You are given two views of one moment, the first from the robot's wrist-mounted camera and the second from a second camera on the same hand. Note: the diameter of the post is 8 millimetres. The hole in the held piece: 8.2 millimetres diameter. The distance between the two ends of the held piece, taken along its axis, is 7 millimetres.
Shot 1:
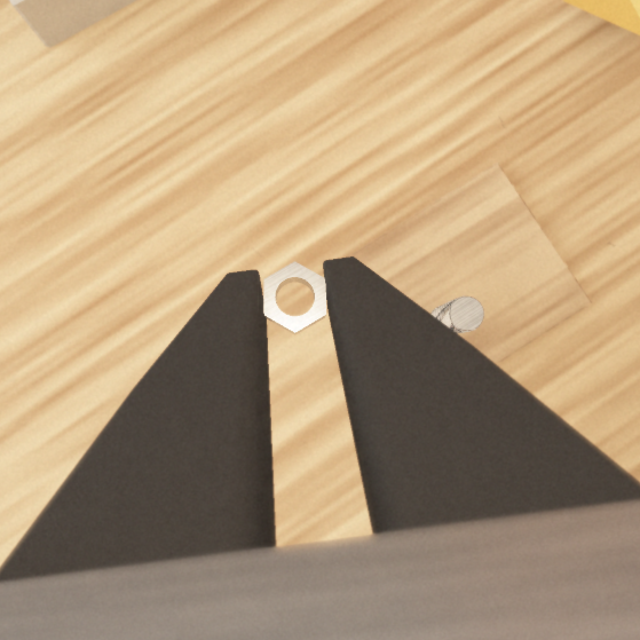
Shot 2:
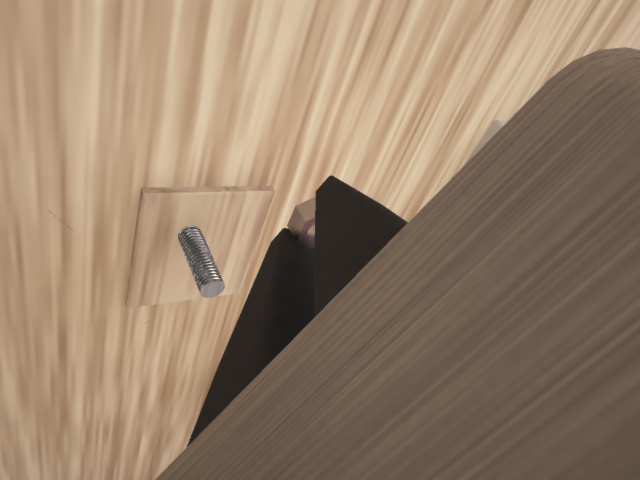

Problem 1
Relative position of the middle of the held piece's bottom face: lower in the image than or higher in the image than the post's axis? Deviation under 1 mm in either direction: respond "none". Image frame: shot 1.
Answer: Higher

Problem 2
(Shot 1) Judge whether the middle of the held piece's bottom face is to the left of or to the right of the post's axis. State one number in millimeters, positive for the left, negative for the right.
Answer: 37

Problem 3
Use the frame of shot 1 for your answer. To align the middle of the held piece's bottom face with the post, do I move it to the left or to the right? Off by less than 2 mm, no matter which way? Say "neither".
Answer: Right

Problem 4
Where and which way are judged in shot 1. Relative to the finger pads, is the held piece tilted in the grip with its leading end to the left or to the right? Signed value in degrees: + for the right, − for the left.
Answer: -1

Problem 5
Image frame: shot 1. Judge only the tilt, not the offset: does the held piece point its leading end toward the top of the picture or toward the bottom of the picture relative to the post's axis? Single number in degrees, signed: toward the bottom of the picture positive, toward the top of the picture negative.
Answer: 2
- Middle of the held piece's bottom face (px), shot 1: [295, 301]
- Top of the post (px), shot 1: [467, 313]
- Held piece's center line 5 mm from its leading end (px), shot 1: [295, 297]
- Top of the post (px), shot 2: [213, 290]
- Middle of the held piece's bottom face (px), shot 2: [309, 214]
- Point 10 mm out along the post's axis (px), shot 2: [223, 315]
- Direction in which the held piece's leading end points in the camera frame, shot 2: [-0.45, -0.69, 0.56]
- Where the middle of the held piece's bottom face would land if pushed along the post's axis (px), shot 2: [306, 210]
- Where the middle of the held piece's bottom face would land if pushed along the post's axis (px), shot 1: [295, 301]

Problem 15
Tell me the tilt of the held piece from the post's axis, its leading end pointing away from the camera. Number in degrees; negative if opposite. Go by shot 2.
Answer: -2

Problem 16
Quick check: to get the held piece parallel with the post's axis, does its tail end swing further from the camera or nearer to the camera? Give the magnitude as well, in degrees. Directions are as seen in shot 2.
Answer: Nearer, 2°
